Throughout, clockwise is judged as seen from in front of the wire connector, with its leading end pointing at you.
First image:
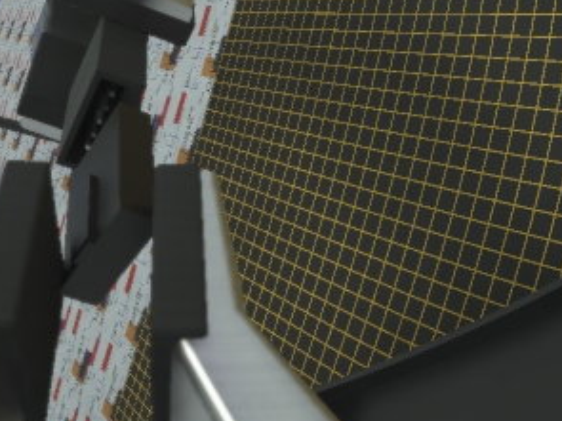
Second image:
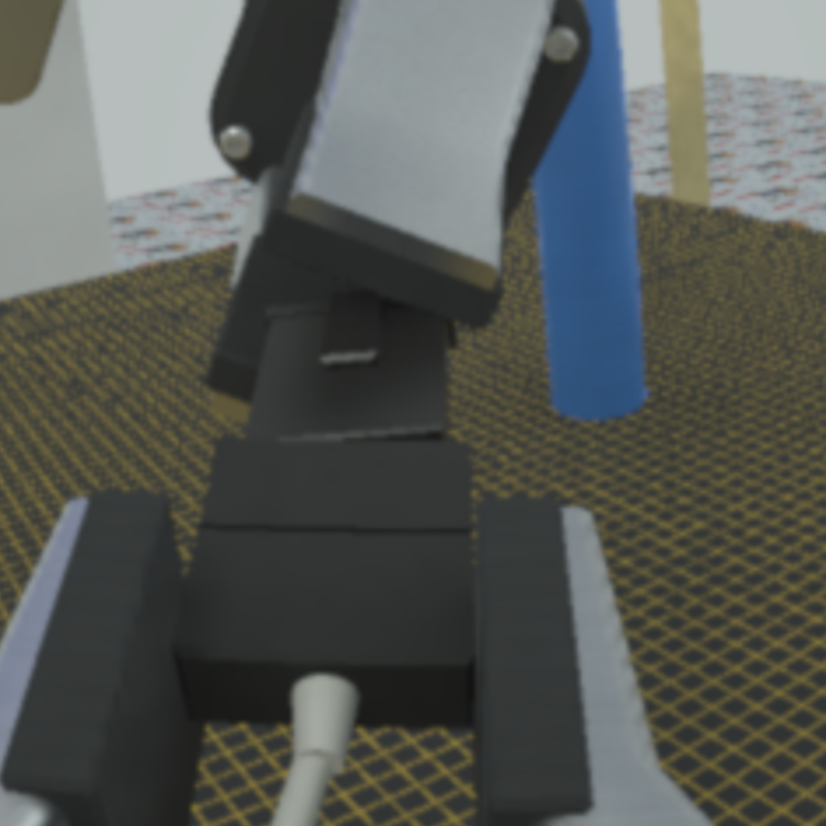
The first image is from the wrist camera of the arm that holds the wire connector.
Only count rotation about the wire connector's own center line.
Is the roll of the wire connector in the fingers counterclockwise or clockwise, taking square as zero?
Counterclockwise
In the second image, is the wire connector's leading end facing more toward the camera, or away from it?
Toward
